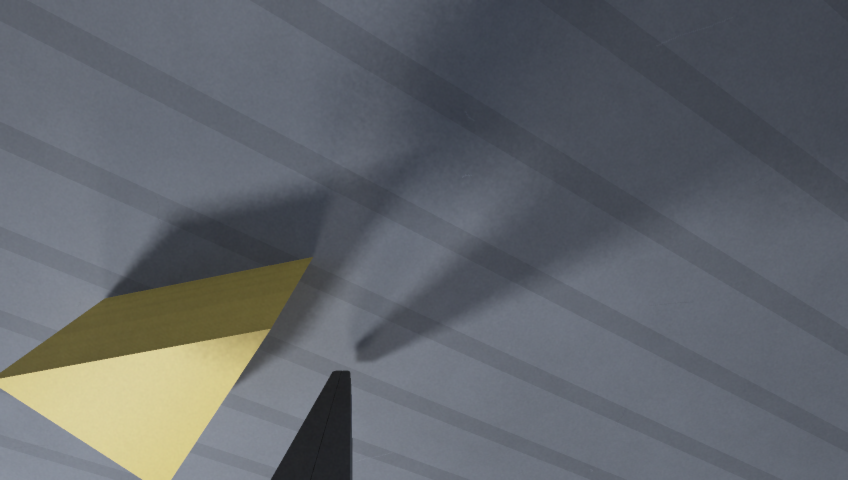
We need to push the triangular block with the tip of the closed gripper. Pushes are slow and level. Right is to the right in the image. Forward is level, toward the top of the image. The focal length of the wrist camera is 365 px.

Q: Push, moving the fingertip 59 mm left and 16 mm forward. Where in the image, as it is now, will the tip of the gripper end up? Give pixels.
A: [131, 336]

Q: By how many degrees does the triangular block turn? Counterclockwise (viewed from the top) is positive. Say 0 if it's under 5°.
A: -45

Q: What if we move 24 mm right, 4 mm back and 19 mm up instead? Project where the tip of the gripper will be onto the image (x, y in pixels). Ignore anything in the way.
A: [422, 443]

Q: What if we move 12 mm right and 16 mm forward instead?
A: [378, 336]

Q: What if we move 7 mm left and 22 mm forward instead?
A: [310, 317]
